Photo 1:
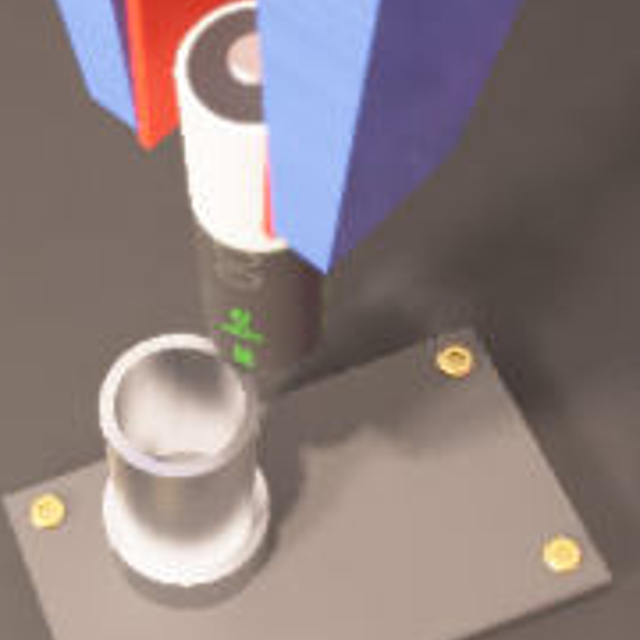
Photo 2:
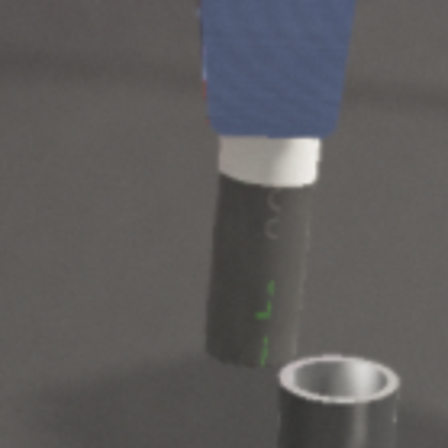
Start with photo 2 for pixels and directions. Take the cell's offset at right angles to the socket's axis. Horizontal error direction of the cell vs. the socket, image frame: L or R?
L
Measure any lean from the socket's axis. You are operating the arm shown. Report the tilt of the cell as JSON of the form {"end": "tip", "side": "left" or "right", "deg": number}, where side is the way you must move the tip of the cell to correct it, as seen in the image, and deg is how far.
{"end": "tip", "side": "right", "deg": 3.5}
